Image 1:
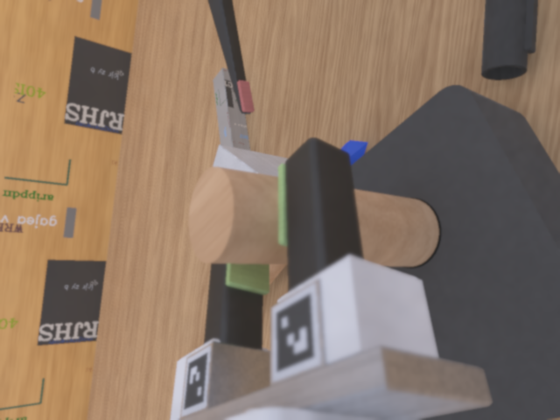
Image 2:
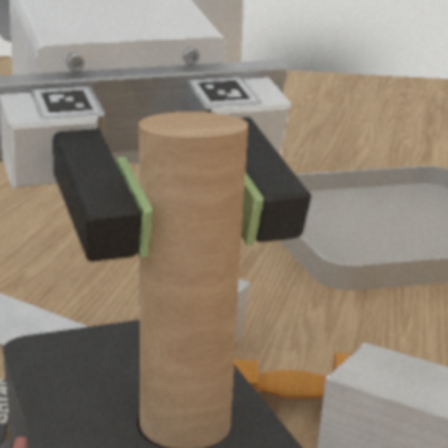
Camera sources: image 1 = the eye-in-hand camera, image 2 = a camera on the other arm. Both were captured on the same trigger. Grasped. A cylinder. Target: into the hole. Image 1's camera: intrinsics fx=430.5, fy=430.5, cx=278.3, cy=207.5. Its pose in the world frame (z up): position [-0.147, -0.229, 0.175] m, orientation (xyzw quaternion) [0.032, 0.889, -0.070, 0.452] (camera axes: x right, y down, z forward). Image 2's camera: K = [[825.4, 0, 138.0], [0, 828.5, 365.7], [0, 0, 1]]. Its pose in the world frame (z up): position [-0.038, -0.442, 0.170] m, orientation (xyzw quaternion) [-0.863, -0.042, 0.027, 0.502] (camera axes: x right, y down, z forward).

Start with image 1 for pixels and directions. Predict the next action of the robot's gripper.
It's lined up and straight, so guide it straight in.
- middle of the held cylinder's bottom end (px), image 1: [408, 232]
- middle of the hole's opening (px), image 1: [410, 232]
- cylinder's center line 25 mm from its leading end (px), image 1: [362, 228]
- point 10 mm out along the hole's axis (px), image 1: [392, 231]
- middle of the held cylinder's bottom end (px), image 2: [185, 423]
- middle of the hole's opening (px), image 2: [183, 423]
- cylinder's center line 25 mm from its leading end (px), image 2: [187, 345]
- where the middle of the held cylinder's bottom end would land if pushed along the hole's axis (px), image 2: [185, 424]
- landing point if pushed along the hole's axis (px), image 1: [409, 232]
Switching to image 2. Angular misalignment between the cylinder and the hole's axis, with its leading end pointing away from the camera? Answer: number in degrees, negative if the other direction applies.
-0.3
